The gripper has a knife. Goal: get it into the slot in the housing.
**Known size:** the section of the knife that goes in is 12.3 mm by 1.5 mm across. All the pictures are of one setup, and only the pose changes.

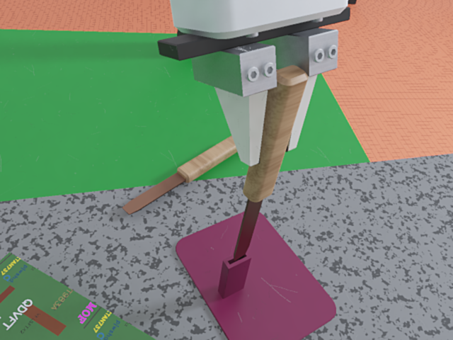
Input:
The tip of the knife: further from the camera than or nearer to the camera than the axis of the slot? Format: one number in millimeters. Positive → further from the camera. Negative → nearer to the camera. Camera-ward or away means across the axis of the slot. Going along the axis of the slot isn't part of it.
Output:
-1.2

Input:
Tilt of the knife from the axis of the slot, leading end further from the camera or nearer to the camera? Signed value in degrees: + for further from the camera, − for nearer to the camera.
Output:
-2

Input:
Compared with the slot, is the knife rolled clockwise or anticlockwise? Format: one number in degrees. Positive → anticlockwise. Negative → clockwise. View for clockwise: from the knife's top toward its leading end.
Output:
8
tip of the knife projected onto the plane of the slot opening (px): [238, 260]

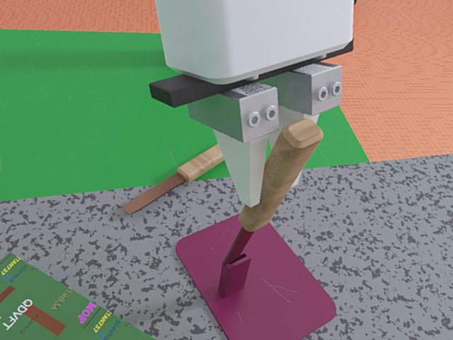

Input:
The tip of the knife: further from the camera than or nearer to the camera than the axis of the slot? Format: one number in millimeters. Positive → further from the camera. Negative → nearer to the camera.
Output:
-5.1

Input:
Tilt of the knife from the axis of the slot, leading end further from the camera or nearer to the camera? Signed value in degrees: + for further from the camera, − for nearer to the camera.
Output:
9

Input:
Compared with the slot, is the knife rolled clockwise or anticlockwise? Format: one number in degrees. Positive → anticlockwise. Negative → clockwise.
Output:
3
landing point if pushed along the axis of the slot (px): [229, 263]

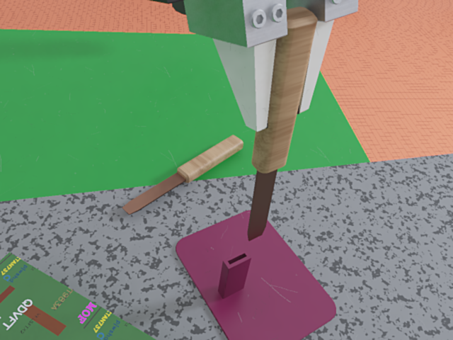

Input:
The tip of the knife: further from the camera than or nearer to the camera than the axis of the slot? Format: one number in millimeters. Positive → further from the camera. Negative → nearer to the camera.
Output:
-4.3

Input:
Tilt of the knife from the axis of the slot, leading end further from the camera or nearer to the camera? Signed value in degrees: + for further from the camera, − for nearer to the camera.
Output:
1

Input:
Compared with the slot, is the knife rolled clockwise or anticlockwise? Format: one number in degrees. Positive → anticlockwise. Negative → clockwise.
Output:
-1
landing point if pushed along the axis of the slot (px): [247, 267]

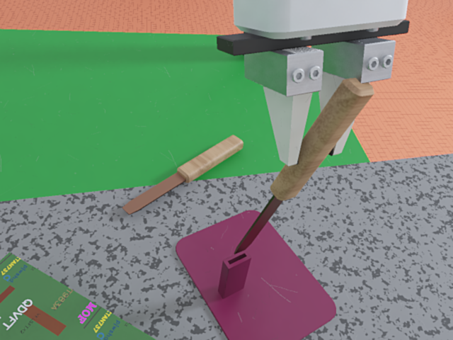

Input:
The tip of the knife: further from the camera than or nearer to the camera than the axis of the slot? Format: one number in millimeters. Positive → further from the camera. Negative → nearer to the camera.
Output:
2.1

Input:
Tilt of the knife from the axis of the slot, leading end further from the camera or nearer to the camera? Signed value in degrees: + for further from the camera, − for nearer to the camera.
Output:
-4

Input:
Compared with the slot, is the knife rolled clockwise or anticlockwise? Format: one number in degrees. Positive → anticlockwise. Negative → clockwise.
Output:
3
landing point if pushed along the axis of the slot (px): [238, 256]

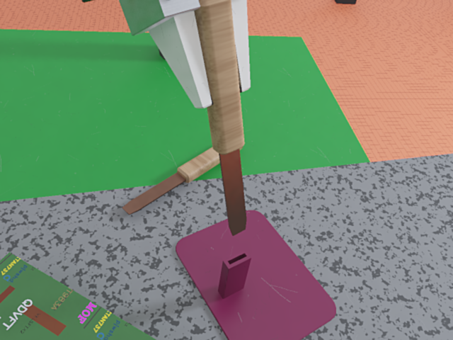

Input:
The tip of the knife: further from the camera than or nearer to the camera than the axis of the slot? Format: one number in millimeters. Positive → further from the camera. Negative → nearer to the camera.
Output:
0.4

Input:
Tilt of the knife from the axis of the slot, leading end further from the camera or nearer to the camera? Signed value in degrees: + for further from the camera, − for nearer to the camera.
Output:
-8

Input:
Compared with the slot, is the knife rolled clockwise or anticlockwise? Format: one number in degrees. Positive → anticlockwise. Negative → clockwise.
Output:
1
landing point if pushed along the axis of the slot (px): [233, 257]

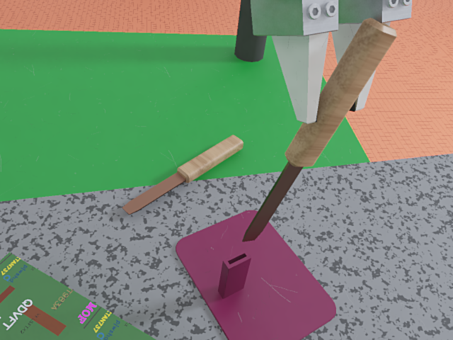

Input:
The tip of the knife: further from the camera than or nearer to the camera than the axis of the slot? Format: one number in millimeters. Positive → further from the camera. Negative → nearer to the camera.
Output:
-5.5

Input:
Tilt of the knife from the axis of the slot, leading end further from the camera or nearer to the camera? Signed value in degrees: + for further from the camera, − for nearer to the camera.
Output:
-14

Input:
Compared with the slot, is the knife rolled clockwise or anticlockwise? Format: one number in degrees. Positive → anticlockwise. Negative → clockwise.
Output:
-4
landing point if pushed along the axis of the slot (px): [242, 267]

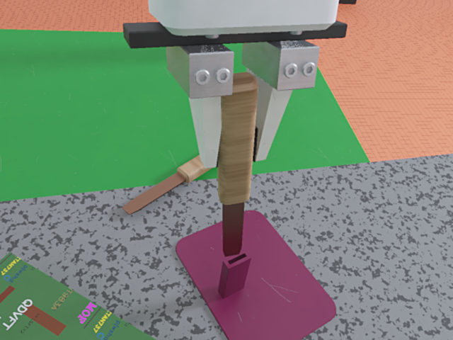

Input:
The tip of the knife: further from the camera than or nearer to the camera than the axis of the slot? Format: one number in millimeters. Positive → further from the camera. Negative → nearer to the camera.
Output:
-2.2

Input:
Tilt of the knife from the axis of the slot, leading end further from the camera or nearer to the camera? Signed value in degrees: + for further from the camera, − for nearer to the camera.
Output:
4

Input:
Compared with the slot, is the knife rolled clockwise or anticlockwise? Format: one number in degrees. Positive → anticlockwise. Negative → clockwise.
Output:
-19
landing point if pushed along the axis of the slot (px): [230, 260]

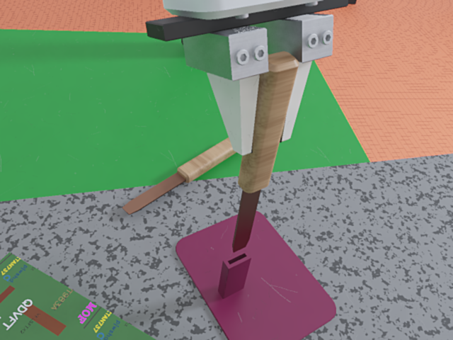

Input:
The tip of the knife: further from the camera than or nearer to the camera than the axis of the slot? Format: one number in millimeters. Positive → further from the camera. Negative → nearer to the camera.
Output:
0.0

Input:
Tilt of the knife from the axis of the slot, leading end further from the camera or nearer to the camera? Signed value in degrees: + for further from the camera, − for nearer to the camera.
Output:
0

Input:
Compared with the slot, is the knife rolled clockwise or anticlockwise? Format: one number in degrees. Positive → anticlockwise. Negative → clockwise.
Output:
0
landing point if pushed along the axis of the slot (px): [237, 258]
